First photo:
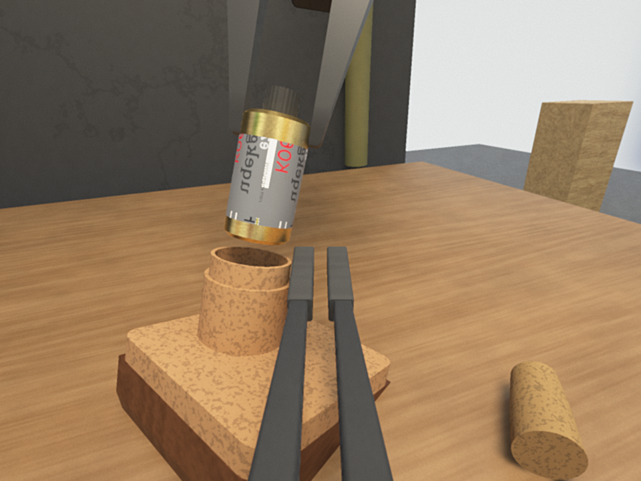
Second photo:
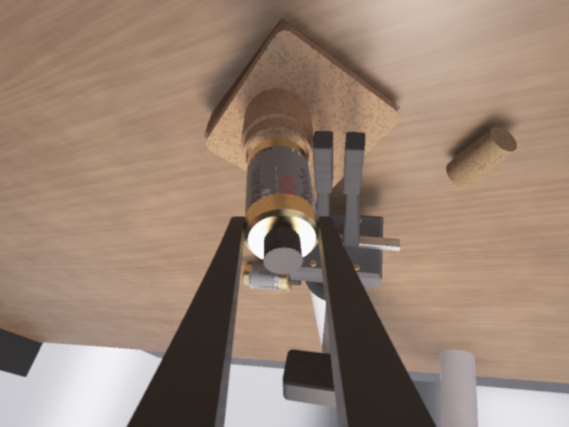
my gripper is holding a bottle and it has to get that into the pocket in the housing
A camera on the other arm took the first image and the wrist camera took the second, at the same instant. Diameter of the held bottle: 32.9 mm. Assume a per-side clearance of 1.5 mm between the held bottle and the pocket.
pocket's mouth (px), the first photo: [252, 256]
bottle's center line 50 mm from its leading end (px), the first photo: [275, 136]
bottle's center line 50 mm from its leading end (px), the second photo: [281, 226]
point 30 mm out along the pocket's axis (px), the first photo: [260, 196]
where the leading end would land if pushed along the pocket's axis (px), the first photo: [254, 255]
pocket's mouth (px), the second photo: [277, 157]
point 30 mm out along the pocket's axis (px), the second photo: [277, 191]
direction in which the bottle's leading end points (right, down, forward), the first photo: [-0.21, 0.97, 0.16]
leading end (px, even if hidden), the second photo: [277, 162]
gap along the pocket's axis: 9.2 mm
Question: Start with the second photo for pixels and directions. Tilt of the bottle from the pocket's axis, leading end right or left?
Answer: left
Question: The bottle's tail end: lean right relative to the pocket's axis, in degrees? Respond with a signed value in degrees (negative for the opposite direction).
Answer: 2
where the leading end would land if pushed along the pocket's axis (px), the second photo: [277, 153]
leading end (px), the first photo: [256, 237]
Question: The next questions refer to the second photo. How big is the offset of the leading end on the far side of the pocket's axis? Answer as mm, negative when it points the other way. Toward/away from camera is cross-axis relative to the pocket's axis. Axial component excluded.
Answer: -3.1
